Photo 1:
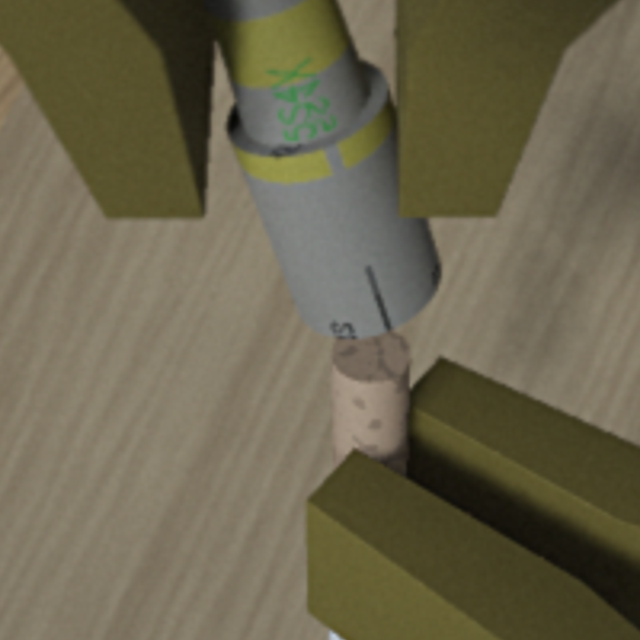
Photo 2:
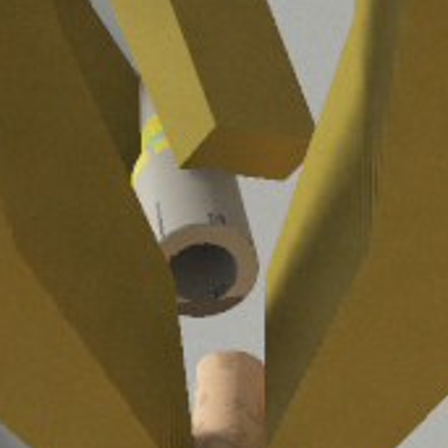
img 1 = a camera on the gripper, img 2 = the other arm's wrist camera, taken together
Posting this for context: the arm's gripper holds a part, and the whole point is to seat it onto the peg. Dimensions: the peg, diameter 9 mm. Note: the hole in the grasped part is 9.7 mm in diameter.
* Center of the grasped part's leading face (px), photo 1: (368, 284)
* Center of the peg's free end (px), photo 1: (370, 353)
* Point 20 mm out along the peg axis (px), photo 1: (372, 215)
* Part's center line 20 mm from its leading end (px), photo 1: (316, 132)
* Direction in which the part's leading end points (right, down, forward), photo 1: [0.24, 0.80, 0.55]
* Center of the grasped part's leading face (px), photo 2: (202, 273)
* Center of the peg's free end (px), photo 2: (231, 371)
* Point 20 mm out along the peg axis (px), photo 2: (233, 257)
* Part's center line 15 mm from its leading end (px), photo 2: (190, 212)
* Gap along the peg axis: 14.7 mm
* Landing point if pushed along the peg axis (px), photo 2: (198, 359)
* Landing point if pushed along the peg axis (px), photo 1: (367, 385)
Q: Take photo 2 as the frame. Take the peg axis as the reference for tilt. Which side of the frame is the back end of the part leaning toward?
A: Left
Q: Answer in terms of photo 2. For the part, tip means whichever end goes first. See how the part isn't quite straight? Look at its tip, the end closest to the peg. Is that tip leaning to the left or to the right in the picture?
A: Right
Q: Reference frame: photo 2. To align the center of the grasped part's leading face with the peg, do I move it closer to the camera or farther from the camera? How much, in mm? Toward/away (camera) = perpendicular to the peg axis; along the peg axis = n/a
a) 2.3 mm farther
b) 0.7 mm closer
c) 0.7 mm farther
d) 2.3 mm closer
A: a
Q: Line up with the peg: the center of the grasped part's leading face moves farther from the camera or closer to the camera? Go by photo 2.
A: Farther
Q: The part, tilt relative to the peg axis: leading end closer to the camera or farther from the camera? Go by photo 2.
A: Closer
